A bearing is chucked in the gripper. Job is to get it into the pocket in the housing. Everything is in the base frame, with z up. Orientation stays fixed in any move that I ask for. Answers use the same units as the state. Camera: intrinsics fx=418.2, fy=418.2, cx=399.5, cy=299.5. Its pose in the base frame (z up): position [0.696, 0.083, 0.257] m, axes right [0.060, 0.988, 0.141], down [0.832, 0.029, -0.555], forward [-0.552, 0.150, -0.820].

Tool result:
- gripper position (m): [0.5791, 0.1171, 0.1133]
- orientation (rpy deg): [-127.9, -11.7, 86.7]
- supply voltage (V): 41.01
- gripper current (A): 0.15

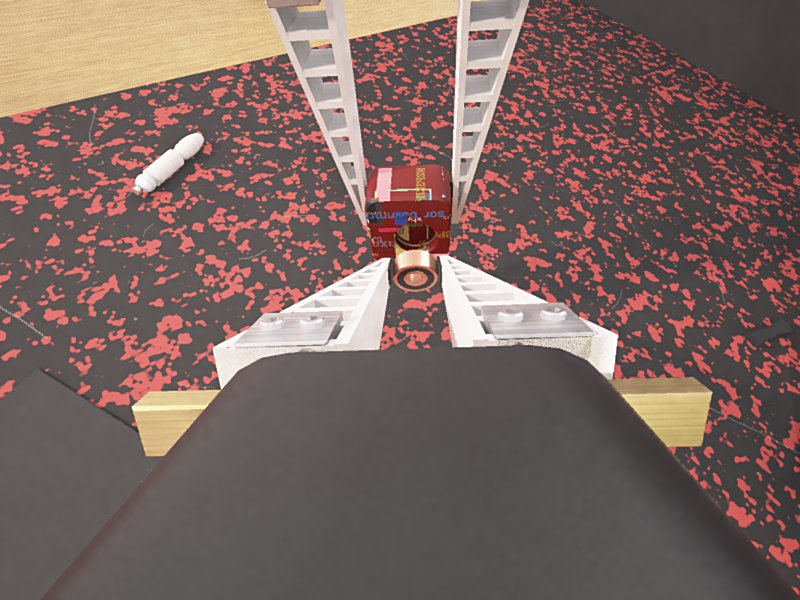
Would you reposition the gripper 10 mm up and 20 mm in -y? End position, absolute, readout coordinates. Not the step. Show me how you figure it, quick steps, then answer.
Now at [0.5791, 0.1171, 0.1133]
Move by [0.0000, -0.0200, 0.0100]
x: 0.5791 + 0.0000 = 0.5791
y: 0.1171 - 0.0200 = 0.0971
z: 0.1133 + 0.0100 = 0.1233
Answer: [0.5791, 0.0971, 0.1233]
